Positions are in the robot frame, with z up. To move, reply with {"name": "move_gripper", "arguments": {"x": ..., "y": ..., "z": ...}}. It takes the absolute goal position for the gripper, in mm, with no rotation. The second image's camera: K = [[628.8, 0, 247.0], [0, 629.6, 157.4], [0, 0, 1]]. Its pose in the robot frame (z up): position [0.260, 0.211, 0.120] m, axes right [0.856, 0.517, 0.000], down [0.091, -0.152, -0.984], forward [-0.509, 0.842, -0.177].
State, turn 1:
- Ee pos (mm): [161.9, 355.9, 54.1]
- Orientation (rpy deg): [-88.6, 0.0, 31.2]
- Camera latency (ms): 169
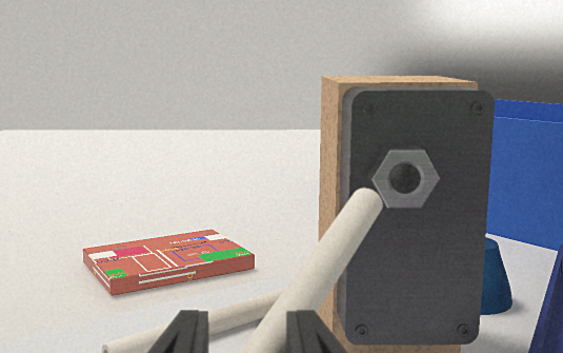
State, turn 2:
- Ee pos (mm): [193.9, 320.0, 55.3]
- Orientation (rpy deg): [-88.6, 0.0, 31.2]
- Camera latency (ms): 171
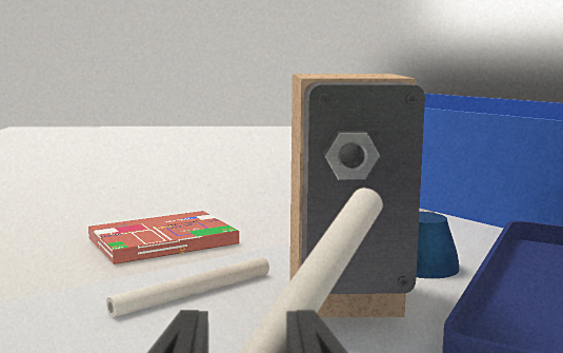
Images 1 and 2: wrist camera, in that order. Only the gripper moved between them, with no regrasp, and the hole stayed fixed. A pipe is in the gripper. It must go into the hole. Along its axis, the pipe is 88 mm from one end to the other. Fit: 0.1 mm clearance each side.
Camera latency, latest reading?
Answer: 171 ms

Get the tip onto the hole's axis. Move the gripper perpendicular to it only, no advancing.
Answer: {"name": "move_gripper", "arguments": {"x": 198.4, "y": 322.8, "z": 59.3}}

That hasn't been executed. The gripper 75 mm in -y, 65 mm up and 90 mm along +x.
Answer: {"name": "move_gripper", "arguments": {"x": 283.9, "y": 245.0, "z": 120.3}}
